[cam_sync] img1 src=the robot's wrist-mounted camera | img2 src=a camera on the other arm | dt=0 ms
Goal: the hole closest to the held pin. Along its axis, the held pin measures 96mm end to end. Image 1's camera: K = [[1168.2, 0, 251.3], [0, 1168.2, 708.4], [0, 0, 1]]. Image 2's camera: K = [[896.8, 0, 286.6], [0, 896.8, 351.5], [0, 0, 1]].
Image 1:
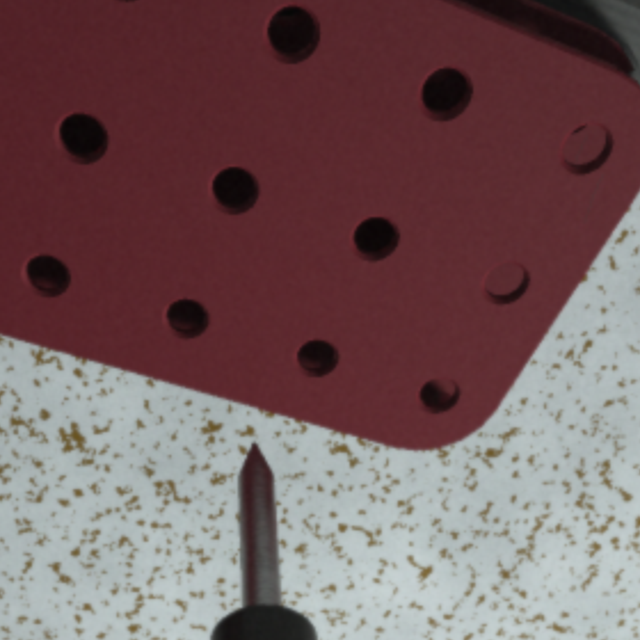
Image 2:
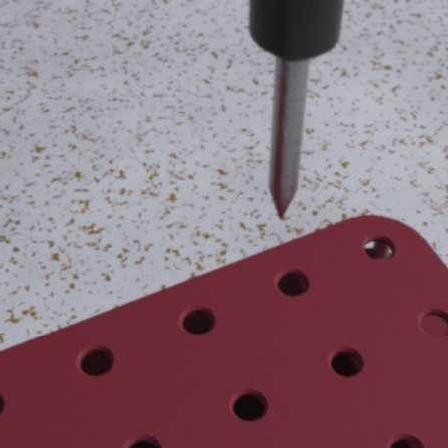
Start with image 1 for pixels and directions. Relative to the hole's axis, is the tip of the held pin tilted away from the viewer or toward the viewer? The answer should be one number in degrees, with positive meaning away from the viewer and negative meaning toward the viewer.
2

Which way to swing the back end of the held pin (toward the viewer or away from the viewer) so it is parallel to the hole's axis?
away
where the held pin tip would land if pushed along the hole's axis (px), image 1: (244, 196)
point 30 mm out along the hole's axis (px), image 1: (236, 289)

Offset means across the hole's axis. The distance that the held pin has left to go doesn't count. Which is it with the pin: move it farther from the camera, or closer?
Move it closer to the camera, 1.2 mm.

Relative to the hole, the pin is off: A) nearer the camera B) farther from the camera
B
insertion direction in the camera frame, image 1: [-0.03, -0.79, 0.61]
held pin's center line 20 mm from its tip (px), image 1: (259, 541)
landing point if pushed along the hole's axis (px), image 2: (257, 403)
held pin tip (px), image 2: (280, 217)
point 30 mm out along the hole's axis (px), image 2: (256, 334)
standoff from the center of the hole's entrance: 65.6 mm
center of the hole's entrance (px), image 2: (248, 405)

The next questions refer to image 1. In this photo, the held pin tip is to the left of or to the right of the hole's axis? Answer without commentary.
right

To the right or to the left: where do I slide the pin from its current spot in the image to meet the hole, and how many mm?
To the left, 1.8 mm
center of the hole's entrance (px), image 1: (233, 190)
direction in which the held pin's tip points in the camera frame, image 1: [-0.03, -0.77, 0.64]
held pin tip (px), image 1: (254, 444)
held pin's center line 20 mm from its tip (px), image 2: (287, 128)

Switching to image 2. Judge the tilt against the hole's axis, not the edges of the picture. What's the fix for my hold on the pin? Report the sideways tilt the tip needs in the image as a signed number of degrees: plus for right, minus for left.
-2°

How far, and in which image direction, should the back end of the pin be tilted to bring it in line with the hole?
2° to the right
